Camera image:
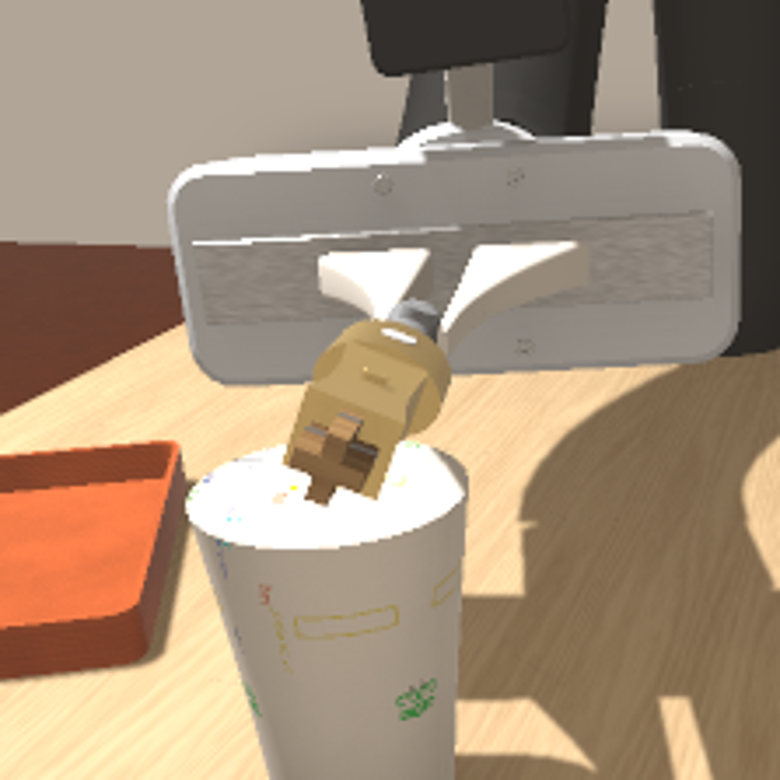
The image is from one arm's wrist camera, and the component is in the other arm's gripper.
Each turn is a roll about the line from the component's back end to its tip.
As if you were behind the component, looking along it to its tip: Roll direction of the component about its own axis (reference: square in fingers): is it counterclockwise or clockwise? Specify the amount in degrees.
counterclockwise, 25.1°
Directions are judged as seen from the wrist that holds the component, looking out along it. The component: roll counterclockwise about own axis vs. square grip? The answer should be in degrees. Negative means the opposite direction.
25.1
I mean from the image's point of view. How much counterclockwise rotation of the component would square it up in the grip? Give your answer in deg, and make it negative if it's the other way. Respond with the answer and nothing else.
25.1
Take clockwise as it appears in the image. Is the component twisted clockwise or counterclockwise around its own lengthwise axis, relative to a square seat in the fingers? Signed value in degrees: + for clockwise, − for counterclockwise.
25.1
